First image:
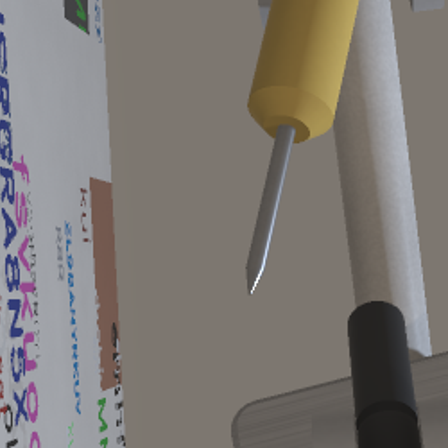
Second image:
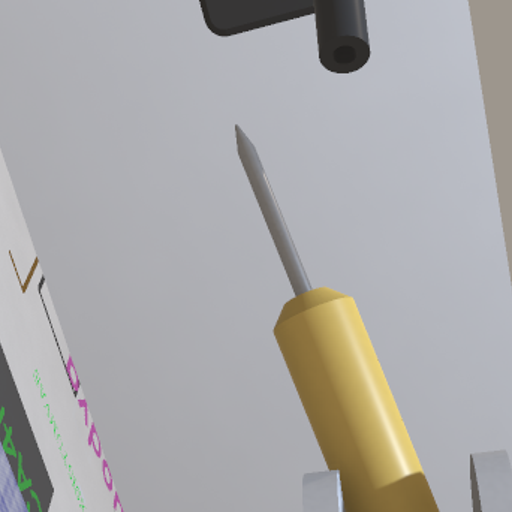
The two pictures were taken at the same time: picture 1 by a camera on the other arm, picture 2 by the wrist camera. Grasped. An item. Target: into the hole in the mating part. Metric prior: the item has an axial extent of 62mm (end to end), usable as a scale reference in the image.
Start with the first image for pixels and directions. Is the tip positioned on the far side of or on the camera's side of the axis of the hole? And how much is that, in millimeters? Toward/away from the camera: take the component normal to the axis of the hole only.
1.0 mm to the far side
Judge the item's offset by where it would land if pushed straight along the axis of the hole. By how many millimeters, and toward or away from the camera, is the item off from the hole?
1.0 mm away from the camera.
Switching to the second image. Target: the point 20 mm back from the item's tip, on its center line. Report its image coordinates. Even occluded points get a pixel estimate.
(310, 308)
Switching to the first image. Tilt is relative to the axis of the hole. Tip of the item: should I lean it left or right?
Right.
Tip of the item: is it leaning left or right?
Left.
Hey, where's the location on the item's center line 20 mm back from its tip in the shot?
(289, 118)
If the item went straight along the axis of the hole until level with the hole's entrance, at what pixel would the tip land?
(250, 341)
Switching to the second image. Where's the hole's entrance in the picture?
(344, 54)
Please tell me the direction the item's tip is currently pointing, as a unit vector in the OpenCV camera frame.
[-0.37, -0.93, 0.01]
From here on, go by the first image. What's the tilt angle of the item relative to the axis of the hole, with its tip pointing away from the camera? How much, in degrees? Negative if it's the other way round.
26
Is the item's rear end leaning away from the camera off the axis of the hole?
no
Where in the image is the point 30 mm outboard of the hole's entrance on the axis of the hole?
(356, 153)
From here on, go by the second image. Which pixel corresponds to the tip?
(236, 124)
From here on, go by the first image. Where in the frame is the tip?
(249, 294)
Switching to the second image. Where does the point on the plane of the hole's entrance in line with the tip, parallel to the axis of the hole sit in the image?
(232, 68)
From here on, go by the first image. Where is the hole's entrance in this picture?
(375, 324)
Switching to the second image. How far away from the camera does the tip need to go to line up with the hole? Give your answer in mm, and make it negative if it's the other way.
-0.5
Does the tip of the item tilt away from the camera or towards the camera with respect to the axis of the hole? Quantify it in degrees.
24 degrees towards
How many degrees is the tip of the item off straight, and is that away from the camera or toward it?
24°, toward the camera
